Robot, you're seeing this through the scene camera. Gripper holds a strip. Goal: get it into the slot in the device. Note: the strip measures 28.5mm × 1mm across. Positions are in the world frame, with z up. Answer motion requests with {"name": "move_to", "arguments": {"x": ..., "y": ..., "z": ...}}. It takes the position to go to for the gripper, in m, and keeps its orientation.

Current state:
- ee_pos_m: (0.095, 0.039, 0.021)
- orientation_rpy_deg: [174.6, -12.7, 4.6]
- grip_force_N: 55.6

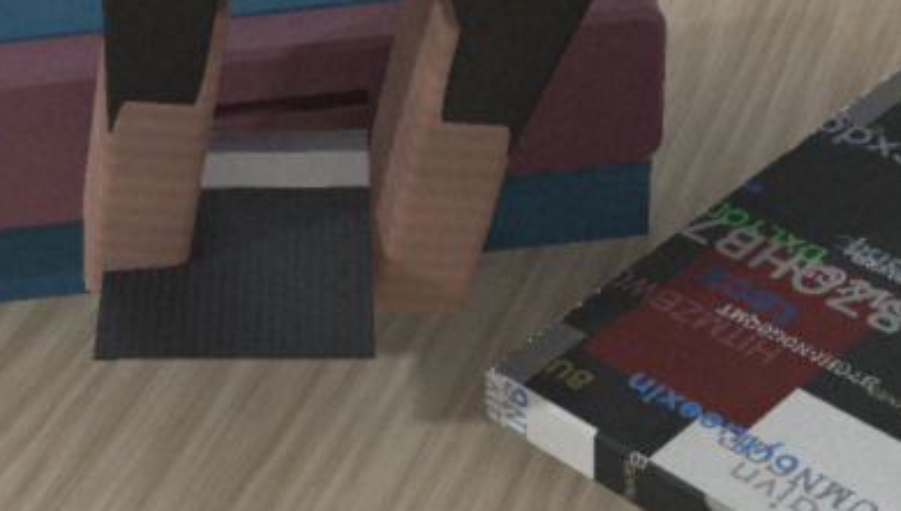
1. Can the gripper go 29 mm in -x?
{"name": "move_to", "arguments": {"x": 0.066, "y": 0.039, "z": 0.021}}
